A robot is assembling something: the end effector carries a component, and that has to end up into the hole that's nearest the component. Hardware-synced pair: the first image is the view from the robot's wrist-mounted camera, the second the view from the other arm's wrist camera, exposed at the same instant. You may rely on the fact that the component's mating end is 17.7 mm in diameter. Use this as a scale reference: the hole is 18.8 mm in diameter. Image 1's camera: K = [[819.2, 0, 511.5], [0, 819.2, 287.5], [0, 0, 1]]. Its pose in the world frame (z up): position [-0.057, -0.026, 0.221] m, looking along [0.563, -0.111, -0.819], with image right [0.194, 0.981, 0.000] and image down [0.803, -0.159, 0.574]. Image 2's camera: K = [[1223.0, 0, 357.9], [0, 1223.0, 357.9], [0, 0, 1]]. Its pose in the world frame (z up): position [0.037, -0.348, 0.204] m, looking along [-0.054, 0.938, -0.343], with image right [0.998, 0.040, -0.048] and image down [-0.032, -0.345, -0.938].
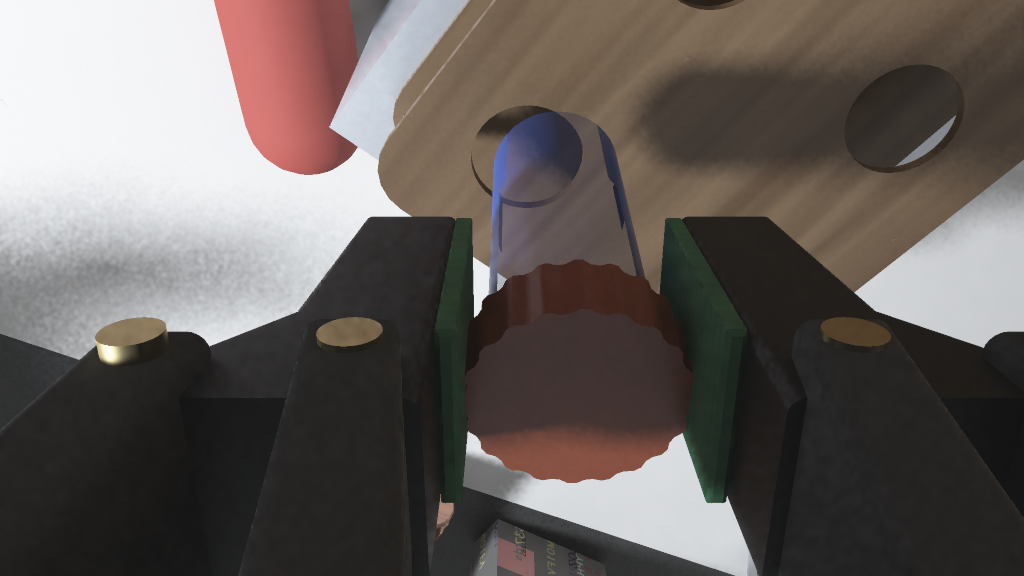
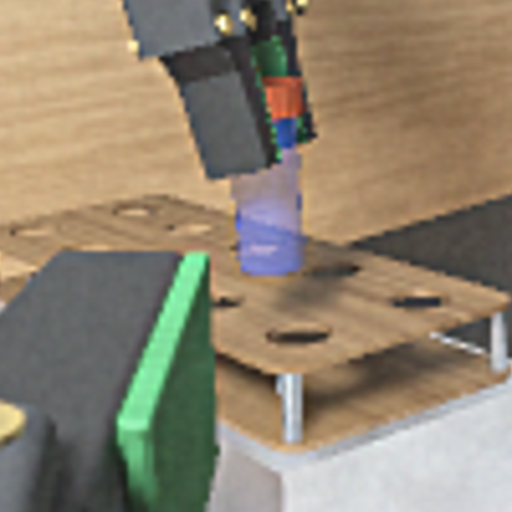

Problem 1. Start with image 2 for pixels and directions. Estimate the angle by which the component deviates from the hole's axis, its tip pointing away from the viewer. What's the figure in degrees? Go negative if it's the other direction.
0

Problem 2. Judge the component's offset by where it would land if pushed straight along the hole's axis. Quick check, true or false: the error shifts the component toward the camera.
False

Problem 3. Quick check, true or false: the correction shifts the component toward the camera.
True

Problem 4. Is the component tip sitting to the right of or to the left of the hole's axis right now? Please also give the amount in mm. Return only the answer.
5.7 mm left

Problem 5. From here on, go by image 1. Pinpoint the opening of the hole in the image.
(527, 158)

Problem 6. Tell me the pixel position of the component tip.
(555, 166)

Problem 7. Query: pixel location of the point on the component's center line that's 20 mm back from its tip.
(562, 239)

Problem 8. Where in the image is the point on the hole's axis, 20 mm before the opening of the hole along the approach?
(529, 219)

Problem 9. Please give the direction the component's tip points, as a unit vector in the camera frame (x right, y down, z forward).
[0.00, -0.57, 0.82]

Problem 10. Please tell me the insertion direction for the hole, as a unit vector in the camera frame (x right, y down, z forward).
[0.00, -0.57, 0.82]

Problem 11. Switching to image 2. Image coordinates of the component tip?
(273, 268)

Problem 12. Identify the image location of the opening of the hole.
(298, 334)

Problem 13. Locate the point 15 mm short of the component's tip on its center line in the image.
(268, 214)

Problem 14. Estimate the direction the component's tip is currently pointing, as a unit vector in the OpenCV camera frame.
[0.05, 0.94, 0.34]

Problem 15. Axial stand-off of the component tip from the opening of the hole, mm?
17.2 mm

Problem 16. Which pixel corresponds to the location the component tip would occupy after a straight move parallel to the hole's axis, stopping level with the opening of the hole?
(277, 328)

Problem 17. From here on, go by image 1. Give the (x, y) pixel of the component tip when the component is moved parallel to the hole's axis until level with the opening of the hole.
(550, 118)
